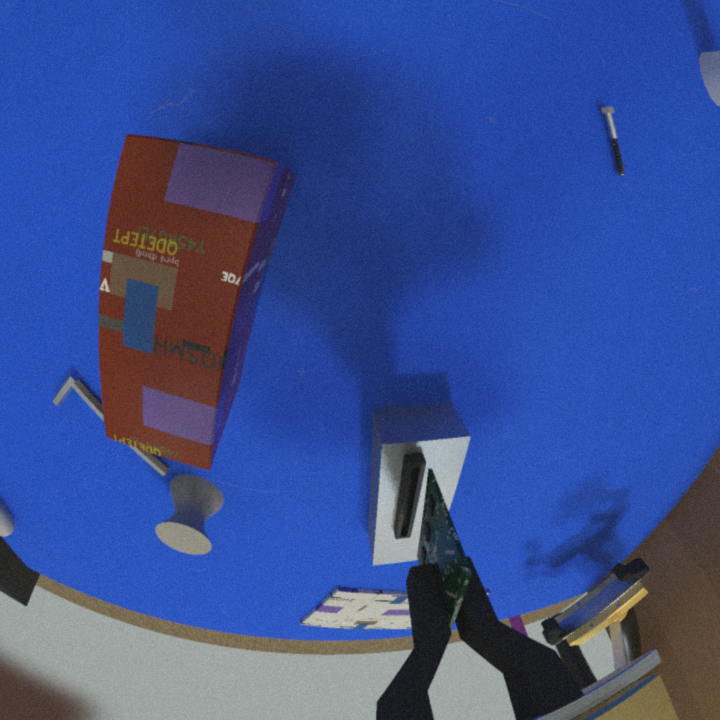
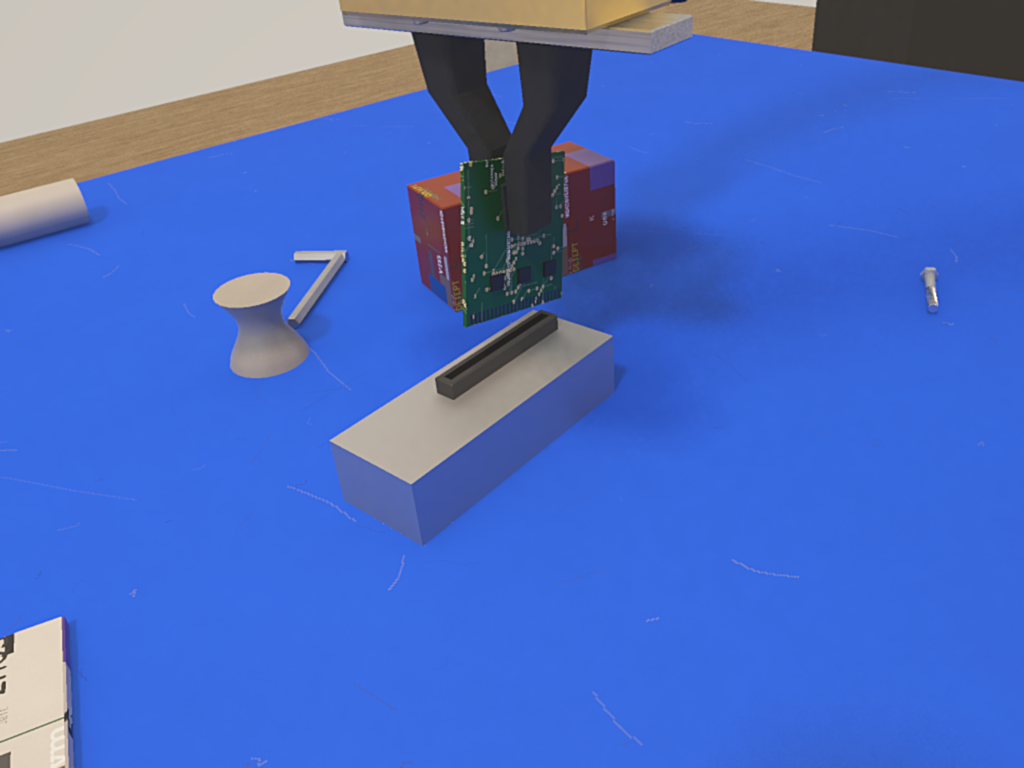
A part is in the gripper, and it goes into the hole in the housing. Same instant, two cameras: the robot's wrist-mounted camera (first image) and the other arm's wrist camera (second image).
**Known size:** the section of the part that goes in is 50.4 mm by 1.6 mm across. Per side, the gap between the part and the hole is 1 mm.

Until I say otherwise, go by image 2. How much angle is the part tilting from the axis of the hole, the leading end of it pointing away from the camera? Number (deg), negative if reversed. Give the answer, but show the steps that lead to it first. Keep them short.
If it were straight, the part would be seen about 62° from end-on
It's seen about 74° from end-on
Its rear end leans 74 - 62 = 12° further from the camera, so its leading end points nearer to the camera
=> -12

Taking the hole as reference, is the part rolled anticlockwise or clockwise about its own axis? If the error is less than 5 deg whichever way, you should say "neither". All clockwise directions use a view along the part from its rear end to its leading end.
neither

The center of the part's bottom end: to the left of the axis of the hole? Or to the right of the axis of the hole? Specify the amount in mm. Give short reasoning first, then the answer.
Leading end at [515, 311], hole at [498, 344]
Gap along the axis ≈ 11.2 mm
Pushed straight in, it lands at [517, 339]
Its miss has a component of 19.1 px to the right
Scale that way ≈ 2.83 px/mm
Offset = 19.1 / 2.83 = 6.7 mm
=> right, 6.7 mm

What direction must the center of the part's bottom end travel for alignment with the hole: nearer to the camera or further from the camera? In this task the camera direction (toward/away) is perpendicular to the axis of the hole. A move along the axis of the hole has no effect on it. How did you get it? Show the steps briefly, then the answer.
Image 2: leading end at [515, 311], hole at [498, 344]
Image 1: leading end at [424, 516], hole at [409, 506]
Let g be the gap along the axis, d the offset away from image 2's camera, and s the offset to the right in image 2
s ≈ 6.8 mm
In image 2 it looks 10.8 mm out along the axis: 0.86 g + 0.5 d - 0.01 s = 10.8
In image 1 it looks 6.1 mm out along the axis: 0.81 g - 0.51 d - 0.28 s = 6.1
Solving: g = 11.3 mm, d = 2.3 mm
=> nearer
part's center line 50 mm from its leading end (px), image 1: [450, 615]
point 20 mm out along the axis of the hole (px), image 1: [418, 542]
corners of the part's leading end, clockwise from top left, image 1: [427, 469], [431, 469], [420, 554], [416, 555]
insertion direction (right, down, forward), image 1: [-0.10, -0.47, 0.88]
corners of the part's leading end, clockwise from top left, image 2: [464, 326], [557, 297], [560, 298], [467, 327]
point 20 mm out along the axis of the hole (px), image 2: [493, 293]
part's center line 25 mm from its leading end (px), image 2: [515, 240]
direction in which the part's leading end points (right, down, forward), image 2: [0.00, 0.94, 0.34]
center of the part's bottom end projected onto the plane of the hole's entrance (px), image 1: [418, 497]

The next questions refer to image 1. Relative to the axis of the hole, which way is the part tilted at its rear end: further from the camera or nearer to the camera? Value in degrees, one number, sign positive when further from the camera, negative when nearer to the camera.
-13

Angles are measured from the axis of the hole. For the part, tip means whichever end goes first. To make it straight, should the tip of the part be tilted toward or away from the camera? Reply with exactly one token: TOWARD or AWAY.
TOWARD
